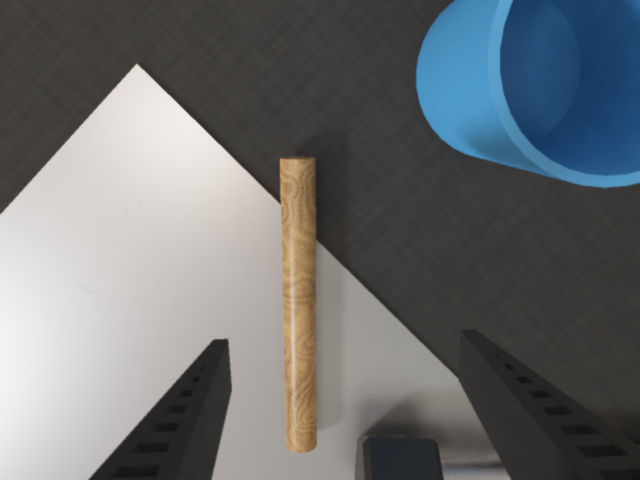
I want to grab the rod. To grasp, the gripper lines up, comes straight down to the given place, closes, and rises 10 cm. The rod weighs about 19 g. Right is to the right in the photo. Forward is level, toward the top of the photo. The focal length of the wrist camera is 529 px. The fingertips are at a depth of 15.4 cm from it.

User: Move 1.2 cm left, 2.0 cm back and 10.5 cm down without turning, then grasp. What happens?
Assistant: It's held firmly, and lifts cleanly.

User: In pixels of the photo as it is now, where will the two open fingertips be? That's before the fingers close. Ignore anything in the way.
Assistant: [236, 301] and [372, 296]

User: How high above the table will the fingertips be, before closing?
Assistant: 0.8 cm
